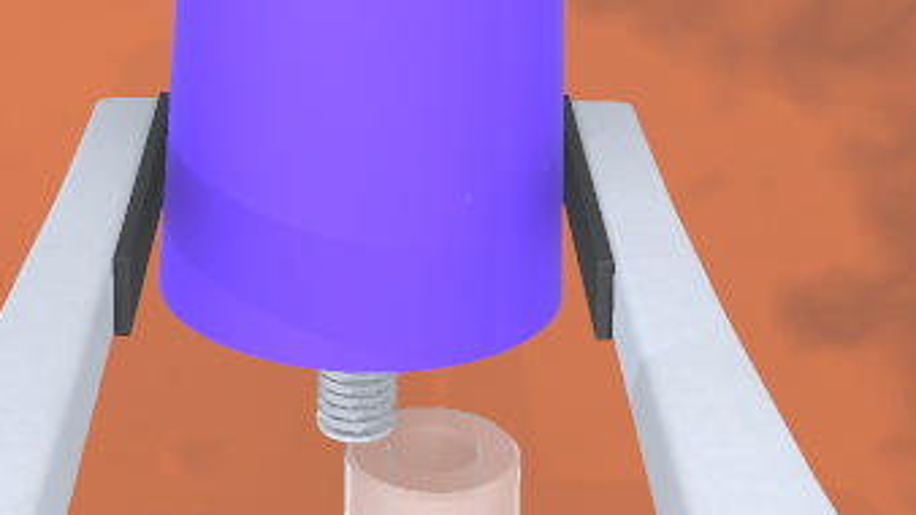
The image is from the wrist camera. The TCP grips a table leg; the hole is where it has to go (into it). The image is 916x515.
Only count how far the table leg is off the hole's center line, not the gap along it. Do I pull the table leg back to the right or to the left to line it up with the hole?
right

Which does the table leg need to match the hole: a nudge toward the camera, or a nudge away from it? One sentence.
It needs a nudge toward the camera.

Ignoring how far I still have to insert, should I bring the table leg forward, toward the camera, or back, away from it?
I should bring it forward.
